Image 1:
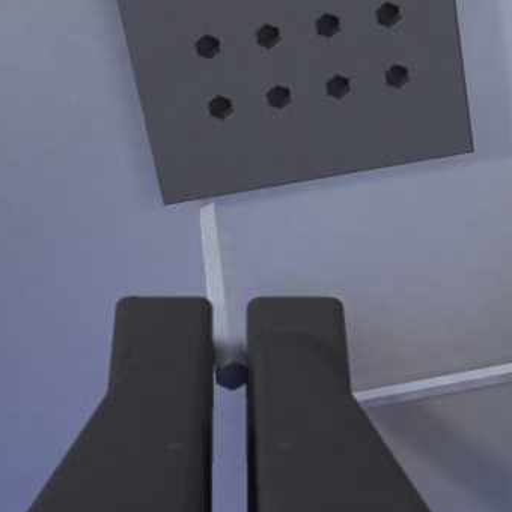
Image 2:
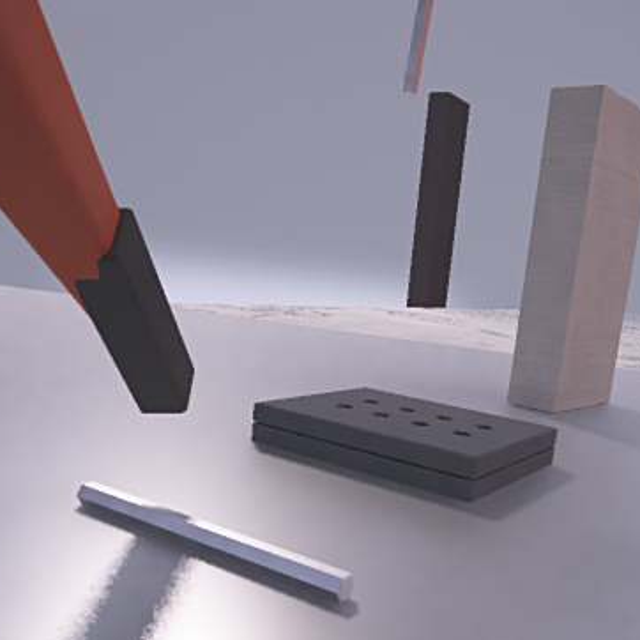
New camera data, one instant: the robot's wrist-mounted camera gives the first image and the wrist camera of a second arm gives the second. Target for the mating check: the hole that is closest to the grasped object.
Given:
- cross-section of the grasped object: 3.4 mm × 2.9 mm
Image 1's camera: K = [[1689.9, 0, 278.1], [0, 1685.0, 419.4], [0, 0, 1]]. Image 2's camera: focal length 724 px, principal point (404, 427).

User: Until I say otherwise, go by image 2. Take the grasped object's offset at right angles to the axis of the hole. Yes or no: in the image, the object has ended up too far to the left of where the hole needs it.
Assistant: No
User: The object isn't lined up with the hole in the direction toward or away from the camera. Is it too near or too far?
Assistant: Too near
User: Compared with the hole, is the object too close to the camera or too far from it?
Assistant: Too close
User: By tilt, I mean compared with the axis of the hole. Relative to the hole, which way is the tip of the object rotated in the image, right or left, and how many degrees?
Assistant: Left, 5 degrees
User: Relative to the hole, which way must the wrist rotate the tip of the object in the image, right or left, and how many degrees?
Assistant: Right, 5 degrees
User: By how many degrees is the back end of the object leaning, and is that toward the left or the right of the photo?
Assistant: 5°, toward the right.
